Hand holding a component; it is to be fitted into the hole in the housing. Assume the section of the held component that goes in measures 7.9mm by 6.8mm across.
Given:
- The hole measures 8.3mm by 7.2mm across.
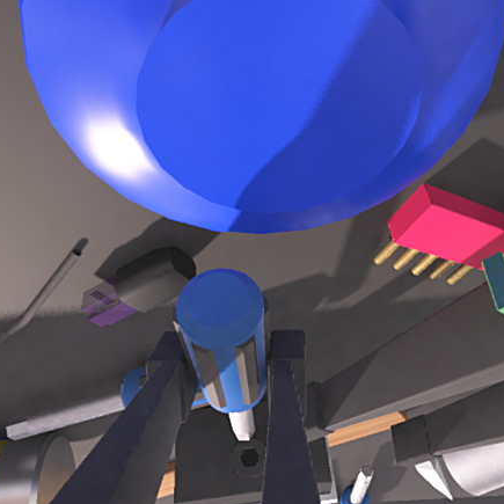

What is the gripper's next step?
Tilt the component's tail end 7° away from the camera, pivoting on its tip. Turn it 7° counterclockwise, as seen from its tail end. Shift the component 0.7 mm toward the camera. Then push it straight in.
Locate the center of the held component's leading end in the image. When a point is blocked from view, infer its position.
(244, 431)
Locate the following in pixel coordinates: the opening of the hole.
(249, 456)
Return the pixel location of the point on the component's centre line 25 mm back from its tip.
(240, 411)
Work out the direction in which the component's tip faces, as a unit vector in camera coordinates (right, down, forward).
[-0.04, 0.56, 0.83]
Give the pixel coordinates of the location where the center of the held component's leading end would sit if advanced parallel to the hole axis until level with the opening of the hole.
(249, 455)
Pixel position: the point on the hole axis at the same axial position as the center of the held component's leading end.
(244, 432)
